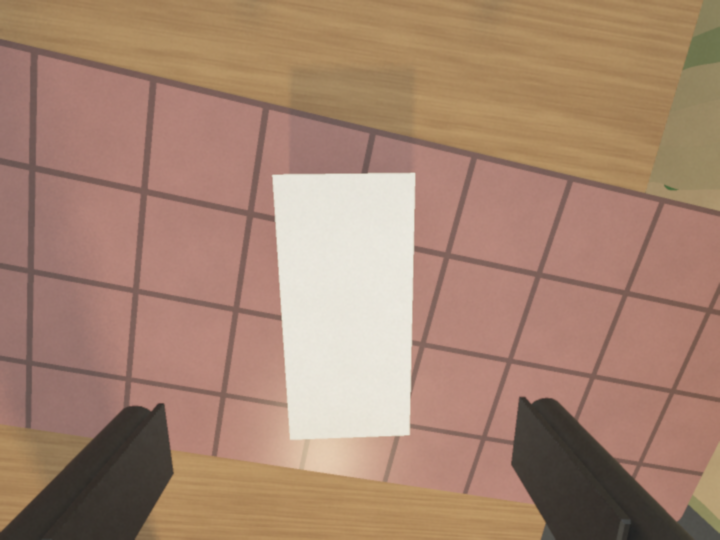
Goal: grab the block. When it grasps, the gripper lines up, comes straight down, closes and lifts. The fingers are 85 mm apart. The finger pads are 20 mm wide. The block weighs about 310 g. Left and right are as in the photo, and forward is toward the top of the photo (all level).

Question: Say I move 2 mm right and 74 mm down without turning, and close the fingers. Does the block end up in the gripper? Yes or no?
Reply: No

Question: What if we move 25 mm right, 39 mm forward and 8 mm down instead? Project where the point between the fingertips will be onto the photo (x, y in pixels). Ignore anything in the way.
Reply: (444, 272)

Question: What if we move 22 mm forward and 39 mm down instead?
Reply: (344, 300)
